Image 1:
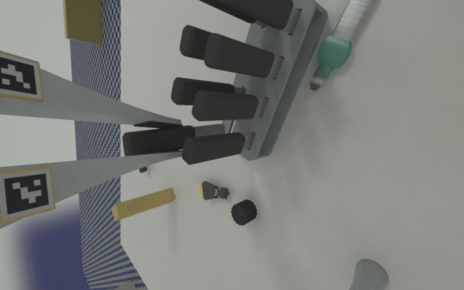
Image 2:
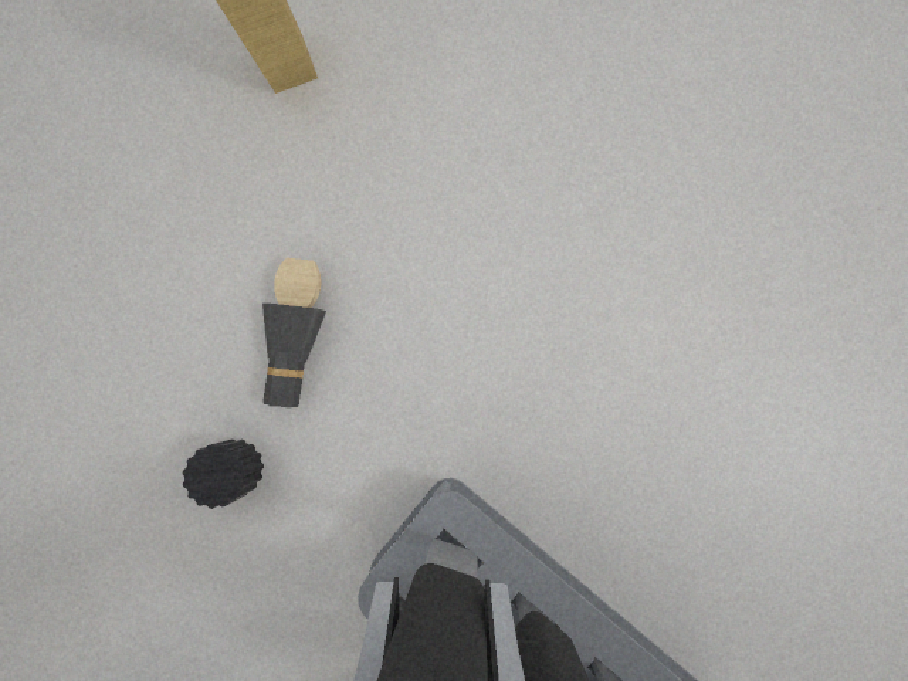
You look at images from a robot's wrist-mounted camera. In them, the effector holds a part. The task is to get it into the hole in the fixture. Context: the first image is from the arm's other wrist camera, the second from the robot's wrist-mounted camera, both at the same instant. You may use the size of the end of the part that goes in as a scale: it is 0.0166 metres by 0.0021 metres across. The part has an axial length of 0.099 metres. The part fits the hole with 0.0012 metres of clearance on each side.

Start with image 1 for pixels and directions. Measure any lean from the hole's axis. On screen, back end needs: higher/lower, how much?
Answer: Higher, 2°

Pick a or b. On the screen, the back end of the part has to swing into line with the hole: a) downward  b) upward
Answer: b

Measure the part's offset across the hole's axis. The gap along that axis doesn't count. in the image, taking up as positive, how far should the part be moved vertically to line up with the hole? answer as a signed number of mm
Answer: +2.4 mm

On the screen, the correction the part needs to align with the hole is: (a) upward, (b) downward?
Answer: (a) upward

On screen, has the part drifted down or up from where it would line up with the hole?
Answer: Down

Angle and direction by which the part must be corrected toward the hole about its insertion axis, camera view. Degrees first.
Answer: 23° clockwise

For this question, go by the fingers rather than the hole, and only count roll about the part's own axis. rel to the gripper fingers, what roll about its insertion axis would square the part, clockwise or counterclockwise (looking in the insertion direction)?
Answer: counterclockwise

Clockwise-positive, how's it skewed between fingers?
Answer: +15°

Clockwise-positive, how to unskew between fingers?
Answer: -15°

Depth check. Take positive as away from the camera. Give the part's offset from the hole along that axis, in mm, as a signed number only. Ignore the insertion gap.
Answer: +3.5

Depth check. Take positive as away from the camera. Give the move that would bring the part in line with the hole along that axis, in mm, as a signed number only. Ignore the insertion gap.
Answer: -3.5

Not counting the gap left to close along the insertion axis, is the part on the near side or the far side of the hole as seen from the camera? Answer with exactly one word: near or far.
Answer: far
